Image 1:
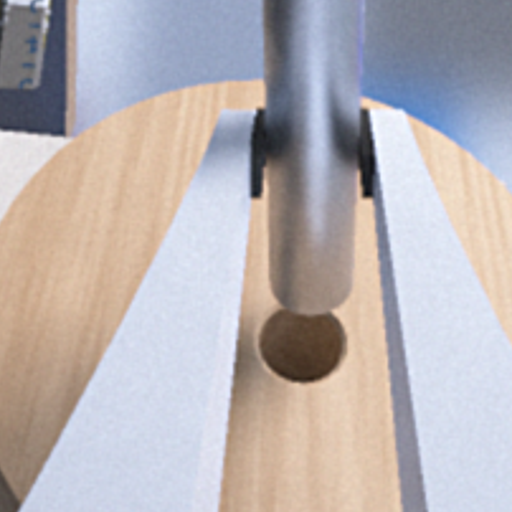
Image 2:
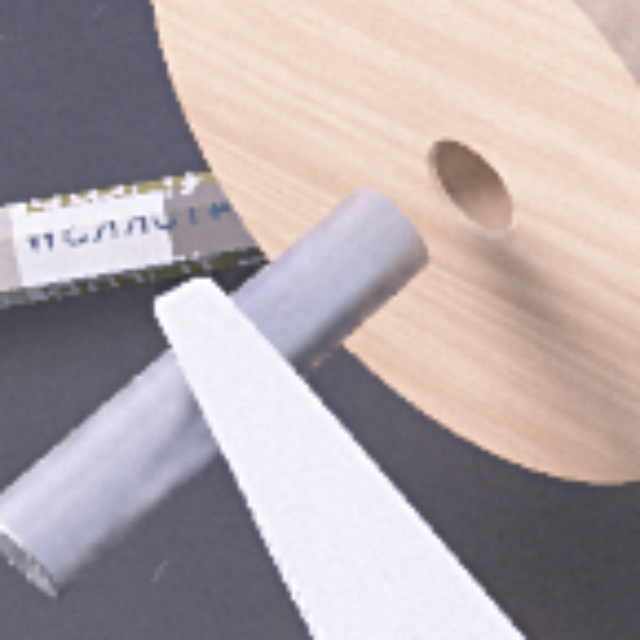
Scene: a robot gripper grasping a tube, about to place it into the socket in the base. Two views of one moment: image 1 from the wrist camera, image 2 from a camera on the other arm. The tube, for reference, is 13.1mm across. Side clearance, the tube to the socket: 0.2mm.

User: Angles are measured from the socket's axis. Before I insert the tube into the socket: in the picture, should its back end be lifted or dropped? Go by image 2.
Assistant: Lifted
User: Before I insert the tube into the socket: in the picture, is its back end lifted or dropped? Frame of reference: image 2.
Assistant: Dropped
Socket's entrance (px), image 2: (470, 189)
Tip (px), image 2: (391, 228)
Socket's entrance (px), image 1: (301, 340)
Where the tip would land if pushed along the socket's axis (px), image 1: (301, 322)
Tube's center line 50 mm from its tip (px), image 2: (85, 497)
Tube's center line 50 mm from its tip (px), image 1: (313, 20)
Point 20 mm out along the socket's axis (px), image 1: (319, 261)
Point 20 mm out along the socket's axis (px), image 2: (361, 278)
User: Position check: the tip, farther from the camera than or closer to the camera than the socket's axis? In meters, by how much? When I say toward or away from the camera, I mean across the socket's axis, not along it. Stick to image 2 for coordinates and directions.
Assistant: Farther, 0.0020 m
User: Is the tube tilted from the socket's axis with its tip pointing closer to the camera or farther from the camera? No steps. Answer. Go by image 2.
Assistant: Closer
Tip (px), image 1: (311, 278)
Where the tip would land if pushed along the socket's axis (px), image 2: (451, 179)
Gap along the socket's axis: 0.0113 m
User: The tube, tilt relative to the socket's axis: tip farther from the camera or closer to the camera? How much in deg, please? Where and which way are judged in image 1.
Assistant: Closer, 1.8°
